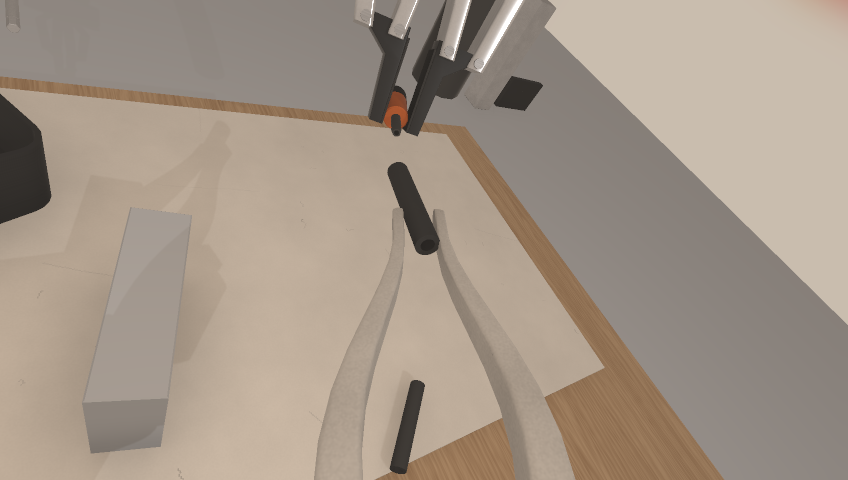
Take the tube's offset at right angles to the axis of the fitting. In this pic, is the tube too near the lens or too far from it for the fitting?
Too far

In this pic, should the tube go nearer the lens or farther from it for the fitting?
Nearer

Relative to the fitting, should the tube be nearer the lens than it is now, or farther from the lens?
Nearer

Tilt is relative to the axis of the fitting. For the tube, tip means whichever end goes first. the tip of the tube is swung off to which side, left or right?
left

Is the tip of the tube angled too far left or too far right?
Too far left
